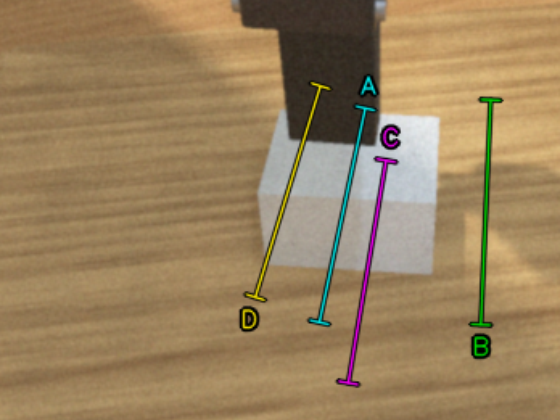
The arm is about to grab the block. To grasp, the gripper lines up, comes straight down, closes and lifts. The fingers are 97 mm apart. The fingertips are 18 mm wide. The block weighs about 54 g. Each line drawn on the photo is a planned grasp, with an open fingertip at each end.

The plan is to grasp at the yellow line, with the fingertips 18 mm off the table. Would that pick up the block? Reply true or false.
true
